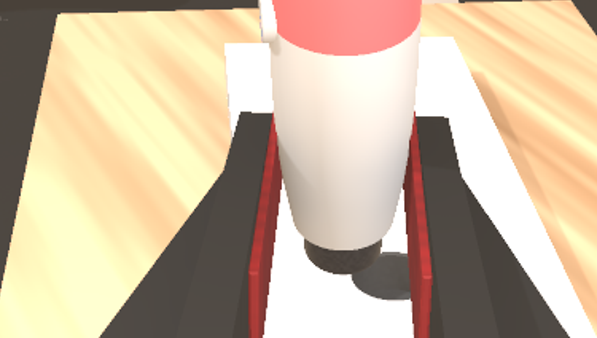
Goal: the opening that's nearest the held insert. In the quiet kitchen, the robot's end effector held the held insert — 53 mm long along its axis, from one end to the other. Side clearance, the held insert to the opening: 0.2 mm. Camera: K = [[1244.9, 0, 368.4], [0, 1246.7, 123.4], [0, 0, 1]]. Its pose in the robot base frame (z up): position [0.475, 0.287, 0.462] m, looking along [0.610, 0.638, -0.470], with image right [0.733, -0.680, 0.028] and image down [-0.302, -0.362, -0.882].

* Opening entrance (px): (393, 275)
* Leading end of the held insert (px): (342, 248)
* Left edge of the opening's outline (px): (353, 274)
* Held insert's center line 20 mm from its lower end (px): (344, 111)
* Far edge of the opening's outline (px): (393, 253)
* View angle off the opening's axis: 55 deg
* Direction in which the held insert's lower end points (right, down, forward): [-0.02, 0.78, 0.63]
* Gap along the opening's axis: 5 mm
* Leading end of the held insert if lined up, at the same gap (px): (394, 241)
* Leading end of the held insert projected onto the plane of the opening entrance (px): (342, 282)
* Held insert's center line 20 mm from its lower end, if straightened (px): (346, 91)

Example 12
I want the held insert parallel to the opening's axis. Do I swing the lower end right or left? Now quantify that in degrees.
0 deg

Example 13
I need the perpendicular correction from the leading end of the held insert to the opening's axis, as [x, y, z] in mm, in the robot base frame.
[5.5, -2.9, 0.0]

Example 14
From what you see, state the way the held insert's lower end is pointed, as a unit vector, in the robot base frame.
[0.14, 0.14, -0.98]

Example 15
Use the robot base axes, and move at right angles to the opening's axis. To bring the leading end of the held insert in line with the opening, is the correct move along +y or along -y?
-y

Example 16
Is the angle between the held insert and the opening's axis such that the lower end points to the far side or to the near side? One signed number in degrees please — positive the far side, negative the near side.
11

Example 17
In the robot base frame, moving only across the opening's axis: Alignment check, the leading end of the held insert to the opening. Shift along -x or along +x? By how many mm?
5 mm +x

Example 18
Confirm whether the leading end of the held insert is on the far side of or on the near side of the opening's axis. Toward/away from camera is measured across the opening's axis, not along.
Near side

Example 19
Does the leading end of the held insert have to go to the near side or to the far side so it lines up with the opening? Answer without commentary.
Far side

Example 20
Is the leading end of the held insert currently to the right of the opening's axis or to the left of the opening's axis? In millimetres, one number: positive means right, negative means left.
-6

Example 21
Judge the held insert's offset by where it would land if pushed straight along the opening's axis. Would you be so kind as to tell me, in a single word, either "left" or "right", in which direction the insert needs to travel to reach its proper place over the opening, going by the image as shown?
right
